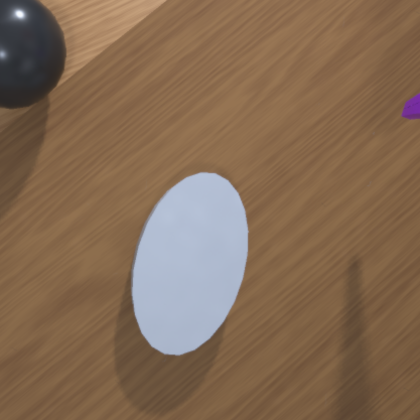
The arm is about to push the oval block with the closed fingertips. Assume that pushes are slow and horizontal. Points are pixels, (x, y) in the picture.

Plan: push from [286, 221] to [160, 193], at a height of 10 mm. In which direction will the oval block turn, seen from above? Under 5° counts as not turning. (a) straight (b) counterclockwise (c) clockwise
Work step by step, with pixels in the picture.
In the picture, it goes mostly left.
The center of mass is at [187, 260].
The push's line passes above the center of mass.
Pushing left, above the center of mass, turns it counterclockwise.
Answer: b
